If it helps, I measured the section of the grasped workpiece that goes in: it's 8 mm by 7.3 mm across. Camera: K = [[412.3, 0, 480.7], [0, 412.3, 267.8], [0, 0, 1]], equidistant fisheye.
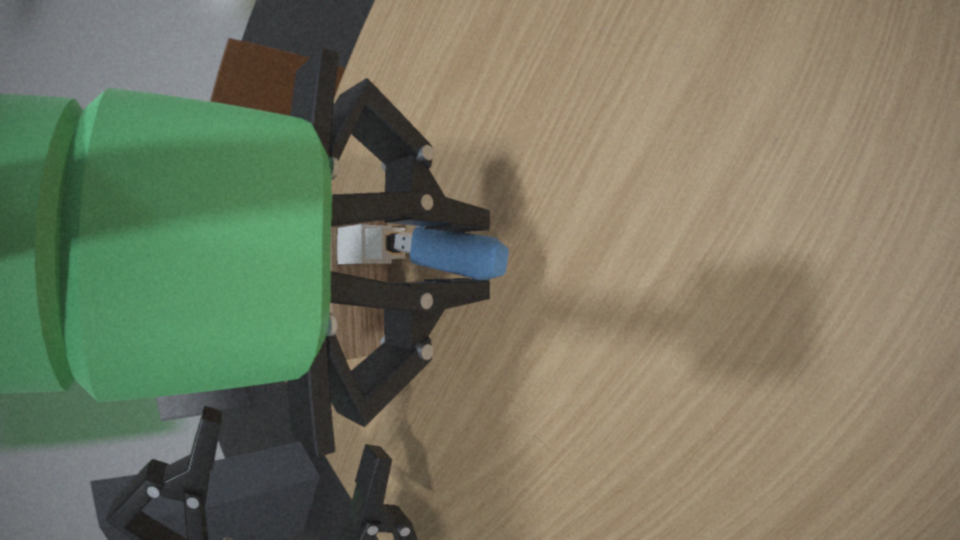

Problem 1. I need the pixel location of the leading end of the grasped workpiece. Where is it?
(401, 241)
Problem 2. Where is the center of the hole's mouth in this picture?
(393, 242)
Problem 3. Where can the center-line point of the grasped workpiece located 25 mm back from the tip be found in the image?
(443, 249)
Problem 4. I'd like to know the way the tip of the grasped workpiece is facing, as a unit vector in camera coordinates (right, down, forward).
[-0.77, -0.17, 0.62]
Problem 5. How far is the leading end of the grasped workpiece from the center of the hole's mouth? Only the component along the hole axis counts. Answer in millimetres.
7 mm
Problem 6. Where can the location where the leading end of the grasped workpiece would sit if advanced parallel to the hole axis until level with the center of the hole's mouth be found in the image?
(391, 242)
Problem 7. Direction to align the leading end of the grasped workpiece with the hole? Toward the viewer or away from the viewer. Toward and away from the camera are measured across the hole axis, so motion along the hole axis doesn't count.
away
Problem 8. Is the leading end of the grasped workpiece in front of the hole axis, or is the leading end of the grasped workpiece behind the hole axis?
in front
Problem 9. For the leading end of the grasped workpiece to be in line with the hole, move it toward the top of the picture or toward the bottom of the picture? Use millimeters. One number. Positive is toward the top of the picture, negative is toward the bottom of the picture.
0
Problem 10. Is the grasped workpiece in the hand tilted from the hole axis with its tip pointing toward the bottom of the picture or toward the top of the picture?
up
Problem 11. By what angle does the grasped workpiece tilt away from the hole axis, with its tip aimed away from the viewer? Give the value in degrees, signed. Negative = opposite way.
-1
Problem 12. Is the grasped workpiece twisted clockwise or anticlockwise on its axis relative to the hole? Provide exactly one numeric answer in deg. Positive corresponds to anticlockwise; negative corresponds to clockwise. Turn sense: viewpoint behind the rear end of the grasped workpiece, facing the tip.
-1
